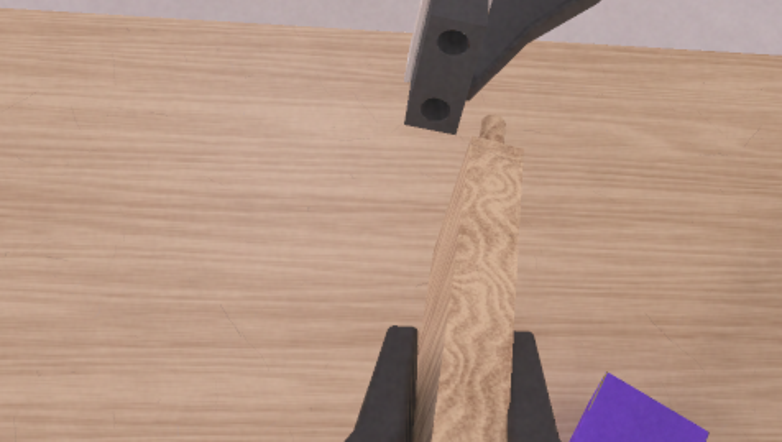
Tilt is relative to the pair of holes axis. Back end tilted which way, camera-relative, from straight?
Toward the camera.
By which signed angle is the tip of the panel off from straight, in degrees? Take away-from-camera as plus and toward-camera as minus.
+3.4°
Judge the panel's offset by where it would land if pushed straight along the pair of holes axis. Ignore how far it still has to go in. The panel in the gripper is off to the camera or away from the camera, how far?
Away from the camera, 19.5 mm.
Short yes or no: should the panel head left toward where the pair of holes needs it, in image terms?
Yes
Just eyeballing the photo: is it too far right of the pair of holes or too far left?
It's too far right.
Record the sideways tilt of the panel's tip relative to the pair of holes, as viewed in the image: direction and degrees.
Right, 2.2°
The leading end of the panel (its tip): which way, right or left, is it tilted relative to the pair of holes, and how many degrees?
Right, 2.2°
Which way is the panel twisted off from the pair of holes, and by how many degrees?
Clockwise, 1.8°
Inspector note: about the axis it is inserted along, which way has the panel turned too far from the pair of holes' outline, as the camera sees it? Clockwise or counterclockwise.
clockwise
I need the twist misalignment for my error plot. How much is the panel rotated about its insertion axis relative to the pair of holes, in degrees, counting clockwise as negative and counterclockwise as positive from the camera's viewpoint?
-1.8°
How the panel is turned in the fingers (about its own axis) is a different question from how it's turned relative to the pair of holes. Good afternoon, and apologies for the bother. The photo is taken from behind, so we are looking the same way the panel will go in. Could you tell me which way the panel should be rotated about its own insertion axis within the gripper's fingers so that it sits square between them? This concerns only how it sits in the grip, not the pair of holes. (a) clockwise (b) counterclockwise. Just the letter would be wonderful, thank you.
b
